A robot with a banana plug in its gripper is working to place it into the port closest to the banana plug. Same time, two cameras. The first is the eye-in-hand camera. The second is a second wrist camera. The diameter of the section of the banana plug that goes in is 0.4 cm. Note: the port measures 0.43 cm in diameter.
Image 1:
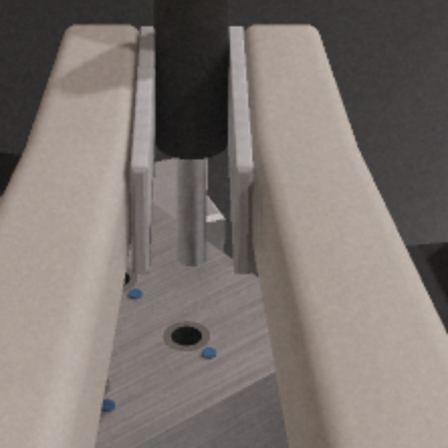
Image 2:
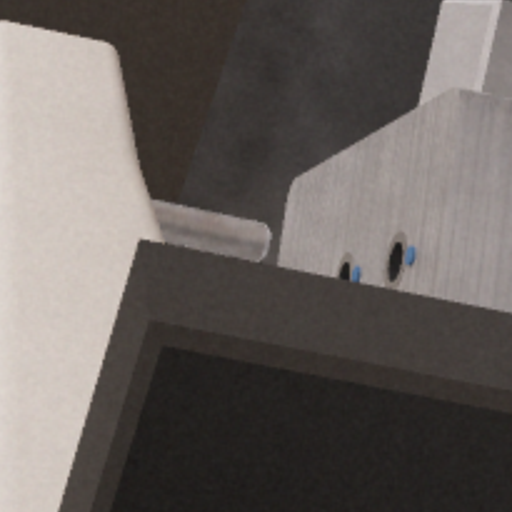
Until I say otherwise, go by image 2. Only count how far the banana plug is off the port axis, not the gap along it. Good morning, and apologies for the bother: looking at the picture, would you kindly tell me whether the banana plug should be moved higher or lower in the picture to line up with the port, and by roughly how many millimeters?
Higher, by 0.8 mm
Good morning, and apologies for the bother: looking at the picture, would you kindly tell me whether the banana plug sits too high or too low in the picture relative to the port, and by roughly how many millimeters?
Too low, by 0.8 mm
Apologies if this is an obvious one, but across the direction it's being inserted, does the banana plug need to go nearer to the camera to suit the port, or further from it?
further
